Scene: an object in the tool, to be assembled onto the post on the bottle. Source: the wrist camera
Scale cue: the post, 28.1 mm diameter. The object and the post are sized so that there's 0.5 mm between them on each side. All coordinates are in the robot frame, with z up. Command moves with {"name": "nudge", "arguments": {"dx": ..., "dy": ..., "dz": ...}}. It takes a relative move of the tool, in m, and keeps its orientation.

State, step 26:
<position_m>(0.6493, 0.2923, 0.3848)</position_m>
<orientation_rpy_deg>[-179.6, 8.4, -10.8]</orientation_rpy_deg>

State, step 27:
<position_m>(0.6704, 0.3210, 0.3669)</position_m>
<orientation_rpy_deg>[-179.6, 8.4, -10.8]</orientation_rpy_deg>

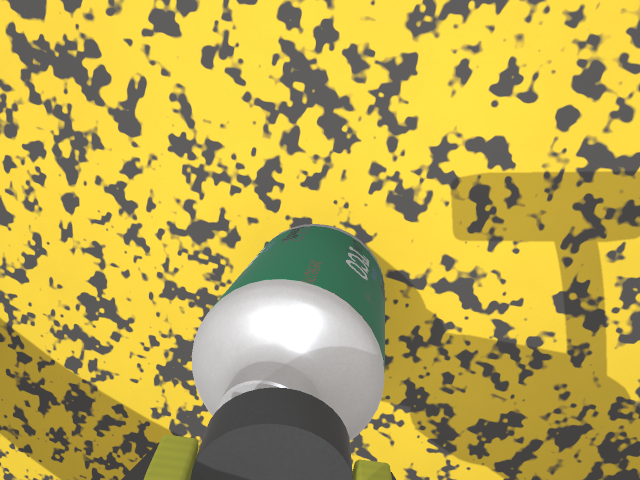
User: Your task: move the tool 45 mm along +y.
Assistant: {"name": "nudge", "arguments": {"dx": 0.0000, "dy": 0.0450, "dz": 0.0000}}
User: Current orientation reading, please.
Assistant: [-179.6, 8.4, -10.8]
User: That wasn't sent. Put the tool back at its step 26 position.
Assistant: {"name": "nudge", "arguments": {"dx": -0.0211, "dy": -0.0287, "dz": 0.0179}}
